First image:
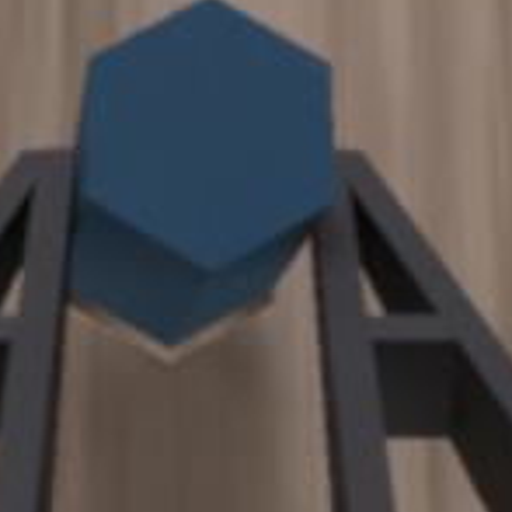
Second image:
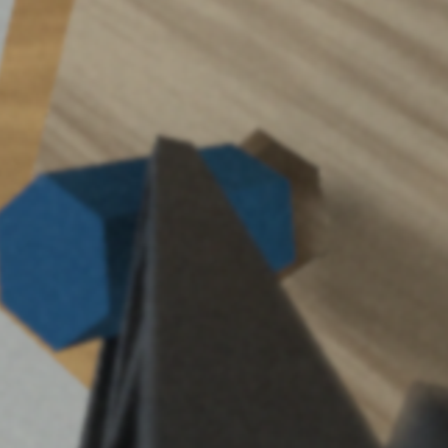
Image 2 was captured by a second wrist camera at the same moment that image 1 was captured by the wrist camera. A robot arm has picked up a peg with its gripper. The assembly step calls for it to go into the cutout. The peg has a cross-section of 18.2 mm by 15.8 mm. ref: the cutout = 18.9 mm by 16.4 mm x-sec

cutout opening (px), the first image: (170, 245)
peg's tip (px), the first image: (169, 231)
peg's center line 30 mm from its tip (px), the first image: (208, 135)
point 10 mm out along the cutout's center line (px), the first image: (169, 216)
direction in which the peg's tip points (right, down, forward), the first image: [-0.09, 0.34, 0.94]
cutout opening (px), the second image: (268, 207)
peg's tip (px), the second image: (237, 219)
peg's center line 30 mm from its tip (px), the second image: (58, 260)
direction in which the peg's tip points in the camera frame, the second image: [0.66, -0.06, 0.75]
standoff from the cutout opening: 6.0 mm
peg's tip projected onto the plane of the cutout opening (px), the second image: (269, 208)
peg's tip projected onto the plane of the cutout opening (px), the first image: (170, 247)
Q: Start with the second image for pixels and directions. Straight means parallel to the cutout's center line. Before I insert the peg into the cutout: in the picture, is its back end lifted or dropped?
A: Lifted
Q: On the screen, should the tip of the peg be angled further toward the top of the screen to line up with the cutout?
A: Yes
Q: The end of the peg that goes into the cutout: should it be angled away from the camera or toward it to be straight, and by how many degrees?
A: Toward the camera, 4°
